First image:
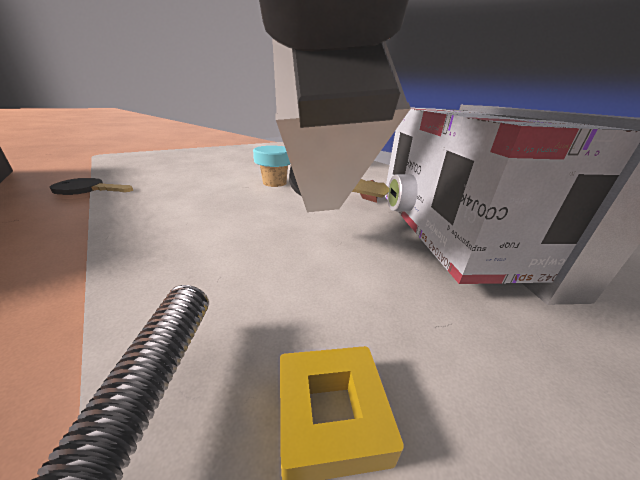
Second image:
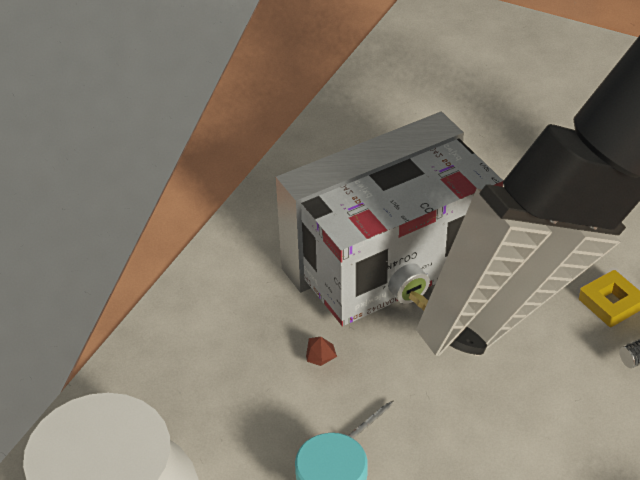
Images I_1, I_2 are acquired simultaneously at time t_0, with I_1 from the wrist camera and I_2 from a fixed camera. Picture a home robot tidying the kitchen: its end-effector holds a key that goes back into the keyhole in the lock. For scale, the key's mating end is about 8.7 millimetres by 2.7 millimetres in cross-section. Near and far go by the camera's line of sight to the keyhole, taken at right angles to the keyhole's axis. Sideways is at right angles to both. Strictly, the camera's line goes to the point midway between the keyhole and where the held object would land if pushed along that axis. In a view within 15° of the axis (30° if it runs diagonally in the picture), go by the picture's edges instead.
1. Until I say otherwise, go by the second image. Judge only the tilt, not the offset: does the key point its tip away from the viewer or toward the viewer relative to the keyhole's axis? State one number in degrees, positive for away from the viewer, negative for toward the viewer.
9
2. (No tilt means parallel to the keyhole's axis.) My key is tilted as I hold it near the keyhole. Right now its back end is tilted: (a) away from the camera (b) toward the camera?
b
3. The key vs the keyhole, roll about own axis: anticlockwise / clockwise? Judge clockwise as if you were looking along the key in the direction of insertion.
Clockwise
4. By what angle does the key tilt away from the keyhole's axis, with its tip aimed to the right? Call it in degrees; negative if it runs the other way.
-5
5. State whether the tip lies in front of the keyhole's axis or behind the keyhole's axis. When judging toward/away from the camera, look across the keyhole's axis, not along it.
In front
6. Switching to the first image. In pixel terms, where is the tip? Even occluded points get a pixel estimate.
[387, 190]
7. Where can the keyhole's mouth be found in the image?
[393, 192]
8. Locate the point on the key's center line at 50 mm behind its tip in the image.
[297, 171]
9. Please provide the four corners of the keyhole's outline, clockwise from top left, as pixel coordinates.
[391, 187], [396, 193], [395, 198], [390, 192]
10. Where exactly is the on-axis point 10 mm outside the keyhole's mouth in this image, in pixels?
[375, 192]
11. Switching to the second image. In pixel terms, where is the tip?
[412, 293]
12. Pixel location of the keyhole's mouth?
[413, 289]
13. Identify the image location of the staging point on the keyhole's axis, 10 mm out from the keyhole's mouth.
[424, 301]
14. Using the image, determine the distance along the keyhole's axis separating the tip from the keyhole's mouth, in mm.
2.3 mm
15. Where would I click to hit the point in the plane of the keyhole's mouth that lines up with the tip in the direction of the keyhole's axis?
[409, 290]
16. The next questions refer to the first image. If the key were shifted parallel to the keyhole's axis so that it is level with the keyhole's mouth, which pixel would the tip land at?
[392, 191]
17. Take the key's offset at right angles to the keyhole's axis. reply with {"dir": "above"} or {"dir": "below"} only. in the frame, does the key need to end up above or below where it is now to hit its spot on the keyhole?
{"dir": "below"}
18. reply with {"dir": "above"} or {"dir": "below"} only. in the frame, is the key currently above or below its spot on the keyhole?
{"dir": "above"}
